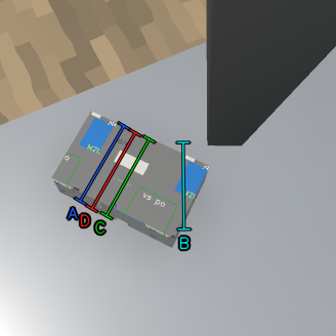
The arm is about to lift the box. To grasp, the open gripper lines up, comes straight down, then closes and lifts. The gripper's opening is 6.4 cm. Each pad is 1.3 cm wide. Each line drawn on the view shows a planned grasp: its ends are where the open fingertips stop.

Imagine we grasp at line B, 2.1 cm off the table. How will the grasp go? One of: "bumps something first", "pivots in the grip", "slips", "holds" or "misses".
bumps something first
